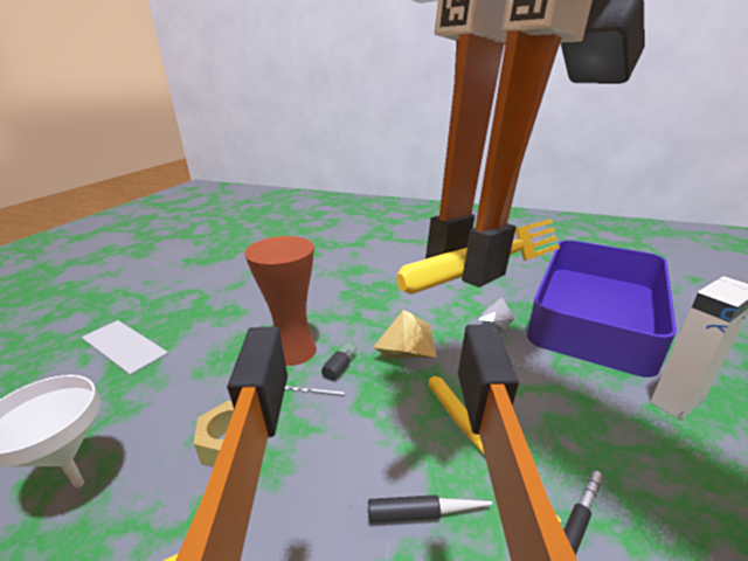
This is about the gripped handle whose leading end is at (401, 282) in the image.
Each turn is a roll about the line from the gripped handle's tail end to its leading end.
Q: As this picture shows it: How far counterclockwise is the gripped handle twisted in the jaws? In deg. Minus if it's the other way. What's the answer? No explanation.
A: 30
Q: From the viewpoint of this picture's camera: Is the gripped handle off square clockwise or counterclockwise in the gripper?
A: Counterclockwise
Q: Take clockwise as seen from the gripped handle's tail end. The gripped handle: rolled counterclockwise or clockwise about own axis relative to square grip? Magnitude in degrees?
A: 30° clockwise
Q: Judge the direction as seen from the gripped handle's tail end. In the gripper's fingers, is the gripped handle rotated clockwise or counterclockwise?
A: Clockwise
